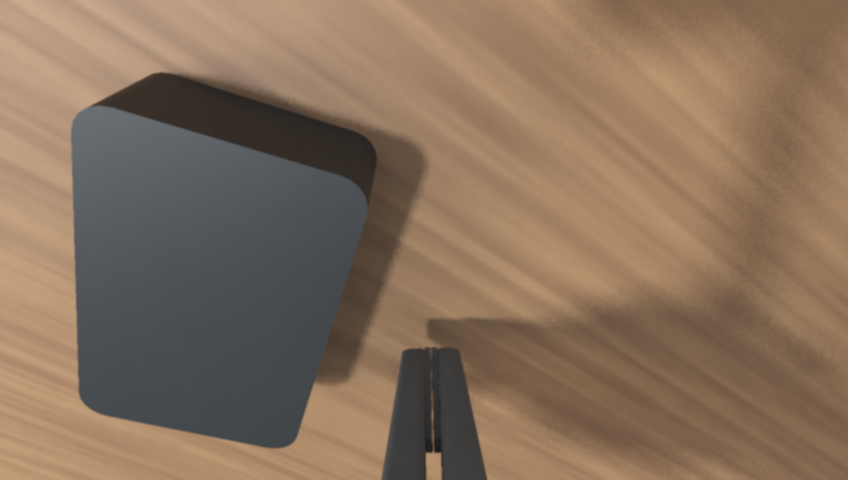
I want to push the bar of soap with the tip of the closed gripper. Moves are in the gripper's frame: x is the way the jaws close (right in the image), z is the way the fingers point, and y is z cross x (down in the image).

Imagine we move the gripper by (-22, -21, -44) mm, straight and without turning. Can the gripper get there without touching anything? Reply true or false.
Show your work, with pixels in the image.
Path of the gripper's tip: (431, 354) to (318, 463)
Height above the table: 13 mm to 58 mm
Nothing is in the way.
Answer: true
